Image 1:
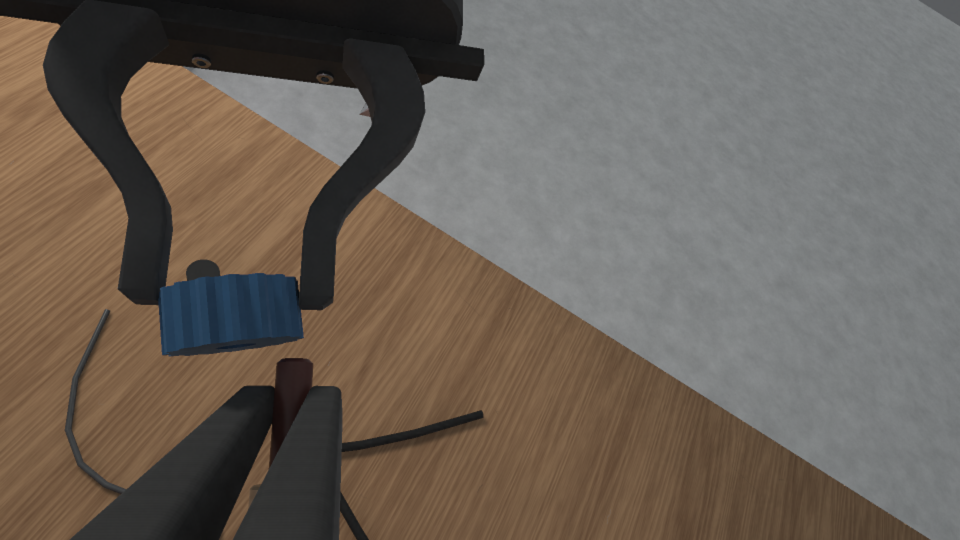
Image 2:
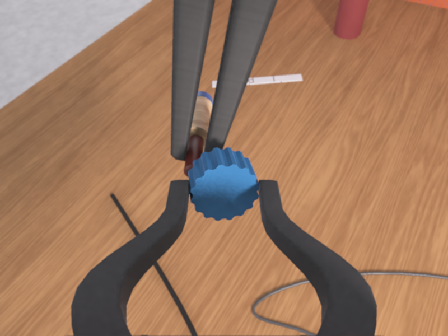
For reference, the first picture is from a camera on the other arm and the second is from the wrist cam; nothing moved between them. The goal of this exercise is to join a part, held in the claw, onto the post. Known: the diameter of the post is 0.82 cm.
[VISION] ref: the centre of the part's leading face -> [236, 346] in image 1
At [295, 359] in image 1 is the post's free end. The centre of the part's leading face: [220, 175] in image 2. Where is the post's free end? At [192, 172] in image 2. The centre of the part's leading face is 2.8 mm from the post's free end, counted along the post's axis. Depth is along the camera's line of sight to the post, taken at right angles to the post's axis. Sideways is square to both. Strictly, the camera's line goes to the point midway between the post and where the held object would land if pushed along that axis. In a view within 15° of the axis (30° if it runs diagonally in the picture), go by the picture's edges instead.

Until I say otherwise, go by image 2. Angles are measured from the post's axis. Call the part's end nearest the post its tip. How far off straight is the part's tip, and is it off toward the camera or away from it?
6°, away from the camera
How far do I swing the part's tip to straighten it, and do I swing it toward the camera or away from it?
6°, toward the camera
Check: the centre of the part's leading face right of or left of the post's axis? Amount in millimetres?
13 mm right
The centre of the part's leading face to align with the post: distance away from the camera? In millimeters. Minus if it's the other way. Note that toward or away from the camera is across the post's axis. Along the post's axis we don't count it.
2
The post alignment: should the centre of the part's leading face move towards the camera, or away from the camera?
Away
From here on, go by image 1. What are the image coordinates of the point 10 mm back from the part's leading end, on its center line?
[232, 302]
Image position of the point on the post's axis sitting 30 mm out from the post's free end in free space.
[303, 237]
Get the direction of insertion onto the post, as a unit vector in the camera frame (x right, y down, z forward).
[0.02, 0.96, -0.28]
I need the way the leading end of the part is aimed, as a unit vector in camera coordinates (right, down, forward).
[0.15, 0.98, -0.15]
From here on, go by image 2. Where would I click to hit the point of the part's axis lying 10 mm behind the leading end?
[224, 188]
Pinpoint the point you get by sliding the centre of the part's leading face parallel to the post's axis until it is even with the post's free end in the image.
[220, 171]
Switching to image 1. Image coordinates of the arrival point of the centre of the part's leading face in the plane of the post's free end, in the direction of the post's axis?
[235, 358]
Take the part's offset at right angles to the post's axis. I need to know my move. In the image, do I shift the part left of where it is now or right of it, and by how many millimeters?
Right of it, 13 mm
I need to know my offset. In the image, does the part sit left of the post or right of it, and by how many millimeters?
Left of it, 13 mm
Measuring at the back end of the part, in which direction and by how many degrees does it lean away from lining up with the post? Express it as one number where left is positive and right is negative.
+9°
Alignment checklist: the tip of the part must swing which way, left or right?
left
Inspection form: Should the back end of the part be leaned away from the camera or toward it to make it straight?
The back end should be leaned 4° away from the camera.
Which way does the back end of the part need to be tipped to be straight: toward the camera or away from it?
The back end needs to be tipped away from the camera.
